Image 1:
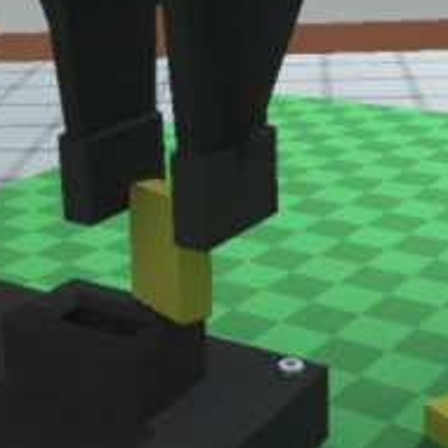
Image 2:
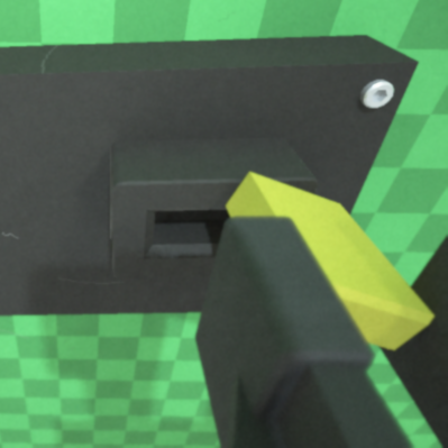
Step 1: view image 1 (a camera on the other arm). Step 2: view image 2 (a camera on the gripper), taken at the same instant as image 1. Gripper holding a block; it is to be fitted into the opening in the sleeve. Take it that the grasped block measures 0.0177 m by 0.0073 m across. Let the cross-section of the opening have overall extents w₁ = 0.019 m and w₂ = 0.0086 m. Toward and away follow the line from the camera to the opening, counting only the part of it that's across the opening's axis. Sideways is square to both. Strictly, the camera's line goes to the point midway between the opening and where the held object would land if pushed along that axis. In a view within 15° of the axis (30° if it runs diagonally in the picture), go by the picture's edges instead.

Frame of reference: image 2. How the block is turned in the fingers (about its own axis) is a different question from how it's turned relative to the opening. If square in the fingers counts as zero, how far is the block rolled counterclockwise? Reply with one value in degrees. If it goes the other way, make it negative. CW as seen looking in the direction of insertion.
-21

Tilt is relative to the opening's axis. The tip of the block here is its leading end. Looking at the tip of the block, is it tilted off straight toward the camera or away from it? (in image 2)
Away

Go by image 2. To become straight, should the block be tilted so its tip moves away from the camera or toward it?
It should be tilted so its tip moves toward the camera.

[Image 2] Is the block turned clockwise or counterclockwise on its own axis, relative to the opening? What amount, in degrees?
clockwise, 23 degrees

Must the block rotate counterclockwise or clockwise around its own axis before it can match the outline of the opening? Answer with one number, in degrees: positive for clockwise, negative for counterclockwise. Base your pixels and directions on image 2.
-23

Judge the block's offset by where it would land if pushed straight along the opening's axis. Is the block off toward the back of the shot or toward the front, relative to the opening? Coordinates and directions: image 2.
Toward the front

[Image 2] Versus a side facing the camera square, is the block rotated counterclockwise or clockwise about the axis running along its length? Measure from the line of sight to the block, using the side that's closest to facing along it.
counterclockwise

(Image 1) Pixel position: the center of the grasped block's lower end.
x=171, y=309

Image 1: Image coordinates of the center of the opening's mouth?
x=102, y=313

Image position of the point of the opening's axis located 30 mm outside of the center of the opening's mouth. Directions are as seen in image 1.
x=91, y=168

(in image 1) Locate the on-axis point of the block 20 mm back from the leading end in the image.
x=168, y=212

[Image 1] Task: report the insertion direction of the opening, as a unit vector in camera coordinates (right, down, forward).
[0.06, 0.95, 0.31]

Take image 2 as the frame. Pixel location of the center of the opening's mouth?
x=206, y=234

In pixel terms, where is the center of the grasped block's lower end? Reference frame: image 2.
x=280, y=201

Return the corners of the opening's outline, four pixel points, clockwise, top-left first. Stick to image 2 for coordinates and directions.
x=156, y=217, x=264, y=215, x=254, y=249, x=153, y=251

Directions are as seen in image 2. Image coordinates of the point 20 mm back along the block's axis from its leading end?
x=339, y=292

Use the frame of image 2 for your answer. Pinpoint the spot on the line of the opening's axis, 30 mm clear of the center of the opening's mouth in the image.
x=264, y=402

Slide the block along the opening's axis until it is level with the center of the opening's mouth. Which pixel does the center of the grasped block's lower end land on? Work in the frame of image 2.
x=279, y=199

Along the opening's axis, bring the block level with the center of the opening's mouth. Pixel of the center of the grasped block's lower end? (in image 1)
x=171, y=311
